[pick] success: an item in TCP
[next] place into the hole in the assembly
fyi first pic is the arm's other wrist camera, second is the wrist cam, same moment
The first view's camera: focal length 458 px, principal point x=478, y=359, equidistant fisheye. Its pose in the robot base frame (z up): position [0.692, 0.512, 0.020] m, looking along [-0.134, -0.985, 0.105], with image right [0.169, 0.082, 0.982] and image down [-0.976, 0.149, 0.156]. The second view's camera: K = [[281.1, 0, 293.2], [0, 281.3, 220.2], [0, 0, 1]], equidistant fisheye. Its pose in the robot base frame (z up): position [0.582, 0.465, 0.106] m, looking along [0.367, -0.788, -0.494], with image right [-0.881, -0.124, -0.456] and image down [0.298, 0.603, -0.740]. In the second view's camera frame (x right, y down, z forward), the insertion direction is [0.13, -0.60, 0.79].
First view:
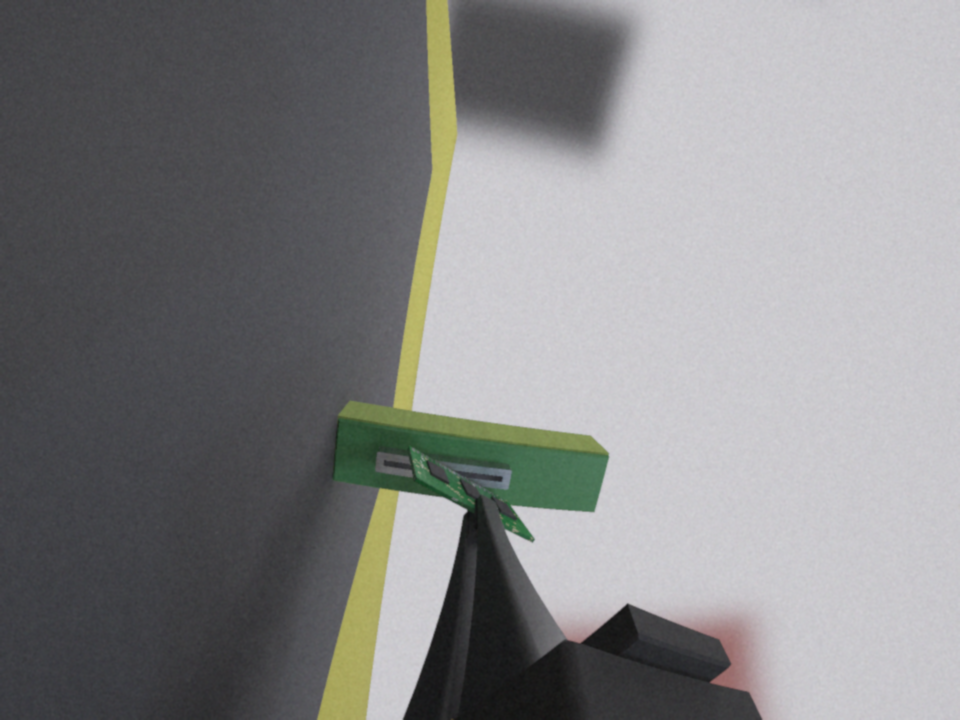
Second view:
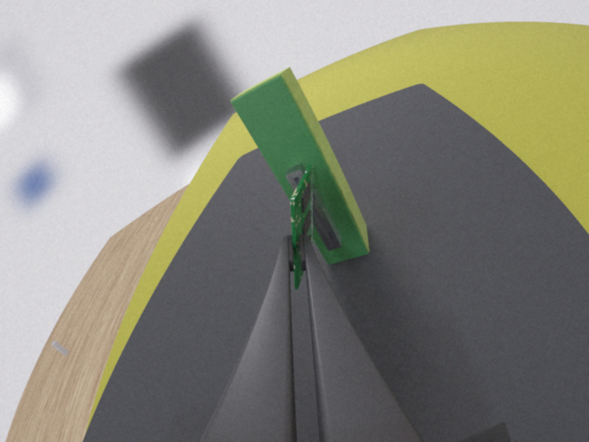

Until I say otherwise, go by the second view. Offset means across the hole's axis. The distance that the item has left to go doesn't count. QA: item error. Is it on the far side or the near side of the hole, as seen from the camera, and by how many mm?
Near side, 5.3 mm

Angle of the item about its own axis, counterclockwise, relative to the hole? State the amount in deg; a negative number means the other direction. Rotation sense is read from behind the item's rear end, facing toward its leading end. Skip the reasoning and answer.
-24

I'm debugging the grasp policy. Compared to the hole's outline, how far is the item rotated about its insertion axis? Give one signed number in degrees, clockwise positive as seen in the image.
24°

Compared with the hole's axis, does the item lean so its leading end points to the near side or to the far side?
far side

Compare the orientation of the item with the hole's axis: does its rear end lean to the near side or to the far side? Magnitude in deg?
near side, 4 degrees
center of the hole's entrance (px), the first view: x=443, y=471
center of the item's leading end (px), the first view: x=459, y=476
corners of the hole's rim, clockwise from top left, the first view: x=384, y=459, x=503, y=476, x=502, y=482, x=383, y=465
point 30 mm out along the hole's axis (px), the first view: x=444, y=506
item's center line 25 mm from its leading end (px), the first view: x=471, y=501
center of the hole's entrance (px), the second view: x=316, y=214
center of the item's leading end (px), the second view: x=311, y=207
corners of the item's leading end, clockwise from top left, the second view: x=309, y=165, x=312, y=165, x=312, y=243, x=309, y=243
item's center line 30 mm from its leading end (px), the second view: x=297, y=243
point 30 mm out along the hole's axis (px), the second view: x=311, y=254
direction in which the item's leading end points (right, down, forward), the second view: [0.24, -0.53, 0.81]
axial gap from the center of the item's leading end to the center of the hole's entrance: 2.0 mm
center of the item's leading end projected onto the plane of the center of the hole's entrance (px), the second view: x=311, y=205
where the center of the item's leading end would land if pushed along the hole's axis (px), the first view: x=458, y=474

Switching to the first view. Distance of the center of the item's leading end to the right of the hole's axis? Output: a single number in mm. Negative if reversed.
+5.8
